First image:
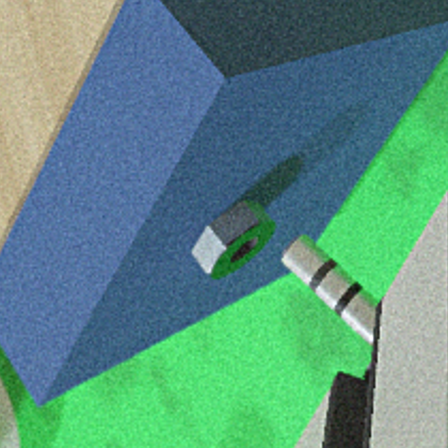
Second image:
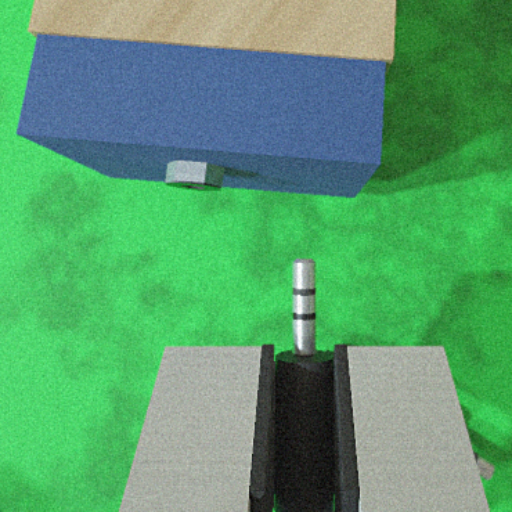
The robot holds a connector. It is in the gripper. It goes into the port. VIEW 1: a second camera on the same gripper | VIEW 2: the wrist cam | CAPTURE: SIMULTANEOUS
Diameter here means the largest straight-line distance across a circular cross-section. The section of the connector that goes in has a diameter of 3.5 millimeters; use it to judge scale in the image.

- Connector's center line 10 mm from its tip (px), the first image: (362, 312)
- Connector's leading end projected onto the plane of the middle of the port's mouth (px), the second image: (310, 186)
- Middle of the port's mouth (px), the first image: (243, 249)
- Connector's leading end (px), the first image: (291, 245)
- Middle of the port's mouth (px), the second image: (193, 186)
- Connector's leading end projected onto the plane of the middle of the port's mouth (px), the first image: (229, 167)
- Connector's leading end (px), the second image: (304, 258)

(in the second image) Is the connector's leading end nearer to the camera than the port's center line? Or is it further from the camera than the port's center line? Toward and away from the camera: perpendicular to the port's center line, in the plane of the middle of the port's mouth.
Nearer

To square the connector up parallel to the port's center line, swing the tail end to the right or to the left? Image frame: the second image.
Left
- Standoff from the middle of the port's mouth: 11.0 mm

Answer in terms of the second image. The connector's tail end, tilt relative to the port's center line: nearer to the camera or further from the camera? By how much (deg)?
Further, 5 degrees

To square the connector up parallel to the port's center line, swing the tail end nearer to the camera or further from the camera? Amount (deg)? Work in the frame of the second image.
Nearer, 5 degrees

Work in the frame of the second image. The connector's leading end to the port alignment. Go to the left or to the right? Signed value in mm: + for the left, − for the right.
19.4

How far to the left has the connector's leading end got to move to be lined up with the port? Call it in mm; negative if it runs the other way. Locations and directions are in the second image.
19.4
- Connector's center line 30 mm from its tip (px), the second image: (304, 473)

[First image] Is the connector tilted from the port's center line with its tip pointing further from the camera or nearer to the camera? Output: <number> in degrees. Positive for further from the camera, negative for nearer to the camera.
-1
